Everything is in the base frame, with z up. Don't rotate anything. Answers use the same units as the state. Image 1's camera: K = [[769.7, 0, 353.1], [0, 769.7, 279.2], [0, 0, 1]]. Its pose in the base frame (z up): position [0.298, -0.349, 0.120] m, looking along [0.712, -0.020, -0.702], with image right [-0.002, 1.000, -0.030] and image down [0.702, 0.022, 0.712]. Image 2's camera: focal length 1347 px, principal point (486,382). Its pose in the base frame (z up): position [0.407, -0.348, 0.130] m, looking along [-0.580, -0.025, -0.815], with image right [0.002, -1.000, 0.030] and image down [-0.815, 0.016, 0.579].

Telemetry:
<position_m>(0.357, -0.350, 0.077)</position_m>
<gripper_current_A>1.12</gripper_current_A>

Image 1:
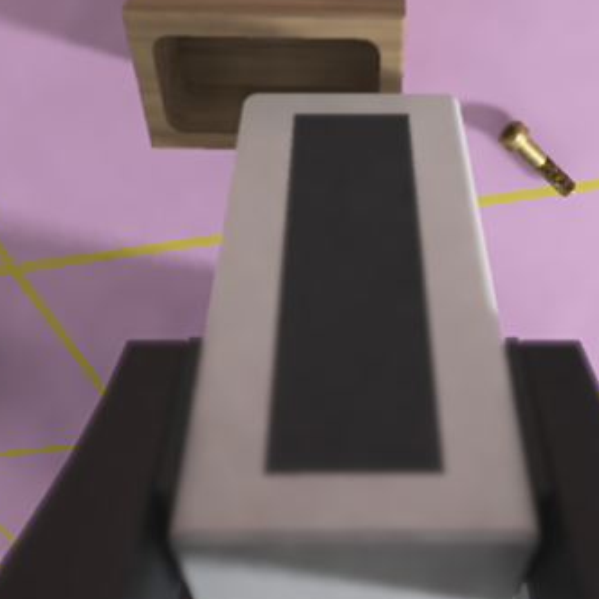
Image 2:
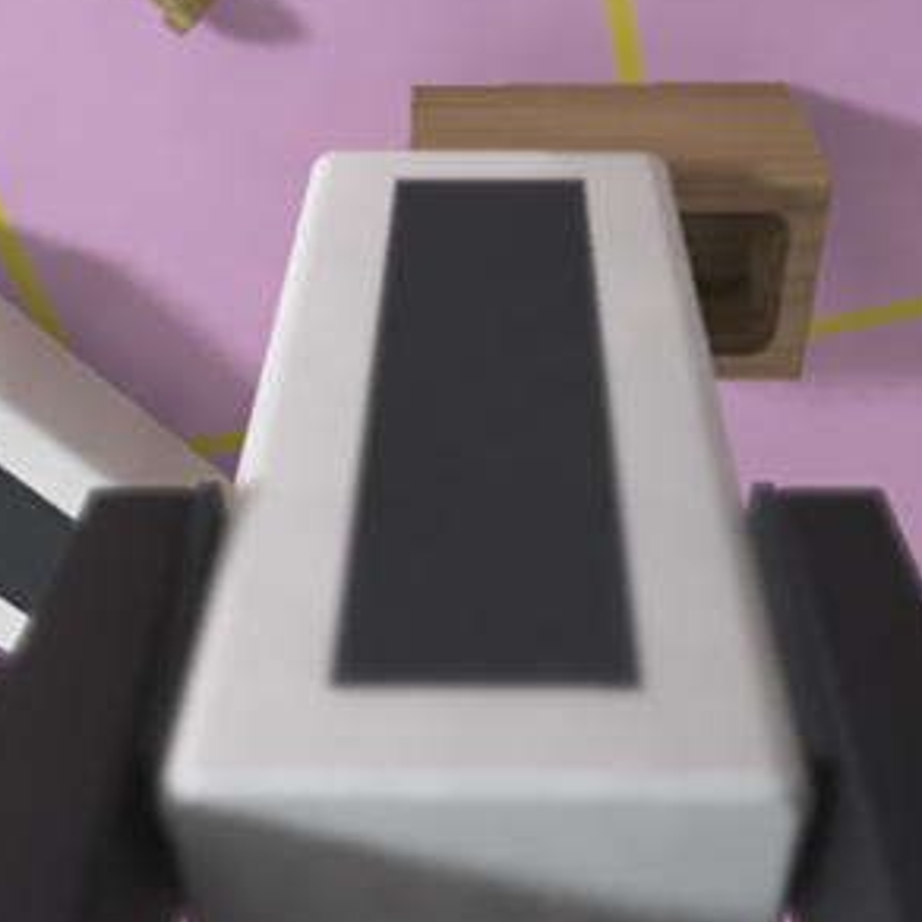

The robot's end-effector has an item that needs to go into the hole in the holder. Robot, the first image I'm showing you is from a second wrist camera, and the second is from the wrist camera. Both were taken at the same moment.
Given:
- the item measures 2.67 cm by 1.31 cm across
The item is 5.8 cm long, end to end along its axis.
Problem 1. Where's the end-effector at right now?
(0.357, -0.350, 0.077)
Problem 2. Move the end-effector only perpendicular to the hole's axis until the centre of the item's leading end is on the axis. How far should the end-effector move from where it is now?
(-0.006, -0.010, 0.000)
